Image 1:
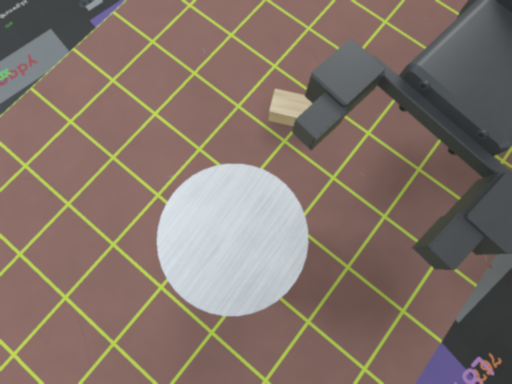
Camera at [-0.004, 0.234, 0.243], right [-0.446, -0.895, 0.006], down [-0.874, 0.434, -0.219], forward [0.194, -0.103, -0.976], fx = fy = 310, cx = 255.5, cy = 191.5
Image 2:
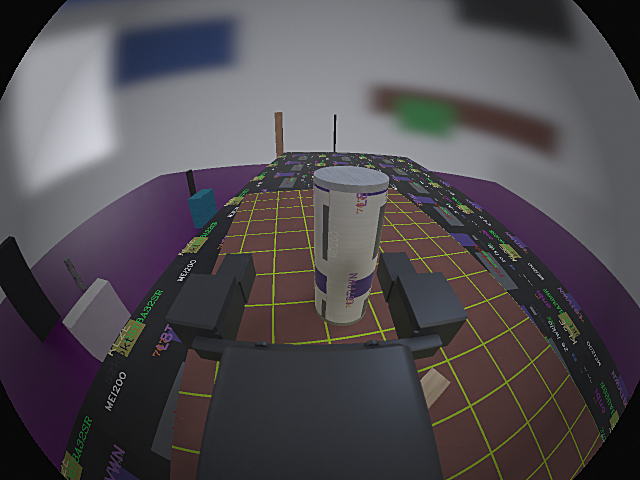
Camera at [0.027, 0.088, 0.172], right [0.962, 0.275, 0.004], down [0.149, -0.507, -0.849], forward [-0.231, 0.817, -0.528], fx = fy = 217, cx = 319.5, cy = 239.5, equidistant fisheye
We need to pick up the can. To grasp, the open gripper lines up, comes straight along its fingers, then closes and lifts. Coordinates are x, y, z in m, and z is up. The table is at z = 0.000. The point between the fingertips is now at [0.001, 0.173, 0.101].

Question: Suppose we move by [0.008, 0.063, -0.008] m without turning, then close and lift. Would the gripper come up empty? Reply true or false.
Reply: false
